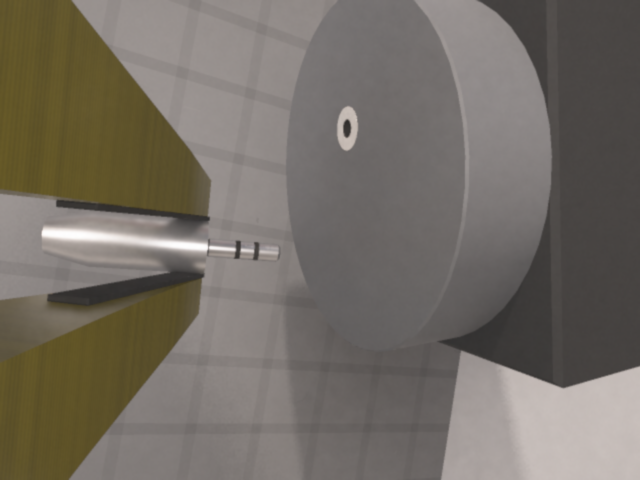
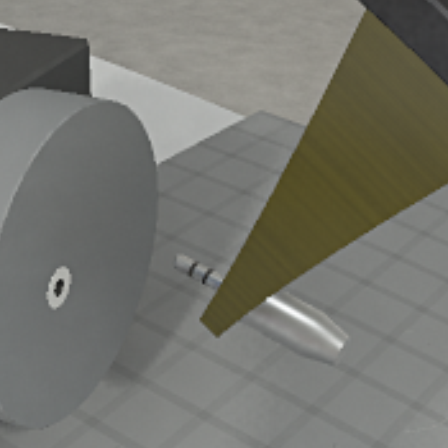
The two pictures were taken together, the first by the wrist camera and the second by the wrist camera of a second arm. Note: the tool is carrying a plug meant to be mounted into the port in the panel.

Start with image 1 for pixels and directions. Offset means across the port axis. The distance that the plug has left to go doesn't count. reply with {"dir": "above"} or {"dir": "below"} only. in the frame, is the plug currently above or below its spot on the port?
{"dir": "below"}

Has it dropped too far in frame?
Yes

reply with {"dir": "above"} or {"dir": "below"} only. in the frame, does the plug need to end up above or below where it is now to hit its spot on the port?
{"dir": "above"}

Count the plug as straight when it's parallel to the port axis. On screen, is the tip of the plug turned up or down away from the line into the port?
down

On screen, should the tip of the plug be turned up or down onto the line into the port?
up

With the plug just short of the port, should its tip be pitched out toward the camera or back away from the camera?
Back away from the camera

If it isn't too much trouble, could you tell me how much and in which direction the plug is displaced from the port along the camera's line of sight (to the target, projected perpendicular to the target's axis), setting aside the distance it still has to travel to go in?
2.8 mm away from the camera

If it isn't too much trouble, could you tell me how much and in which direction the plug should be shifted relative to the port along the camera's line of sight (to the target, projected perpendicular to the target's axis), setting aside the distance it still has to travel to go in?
2.8 mm toward the camera

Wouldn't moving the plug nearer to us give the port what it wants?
Yes
